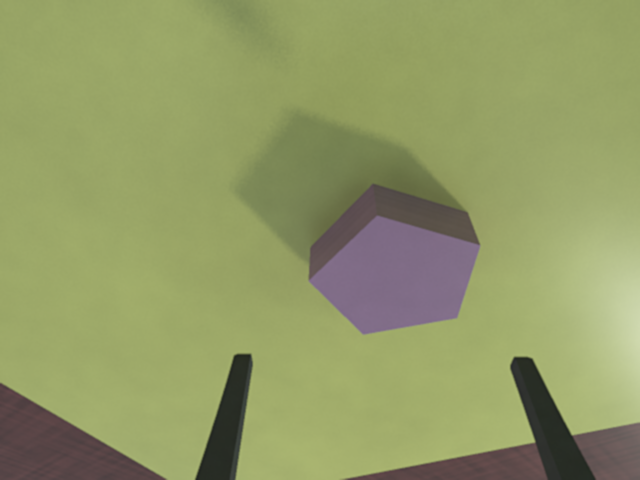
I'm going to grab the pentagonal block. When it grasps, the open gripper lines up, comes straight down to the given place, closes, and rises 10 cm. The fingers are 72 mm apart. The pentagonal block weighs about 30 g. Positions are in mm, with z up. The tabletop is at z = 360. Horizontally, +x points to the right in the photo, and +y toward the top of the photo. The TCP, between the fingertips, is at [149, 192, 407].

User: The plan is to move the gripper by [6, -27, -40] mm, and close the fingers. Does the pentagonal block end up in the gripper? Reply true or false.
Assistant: false

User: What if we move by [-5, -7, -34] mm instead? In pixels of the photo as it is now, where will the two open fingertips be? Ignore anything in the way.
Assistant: [252, 287] and [460, 289]
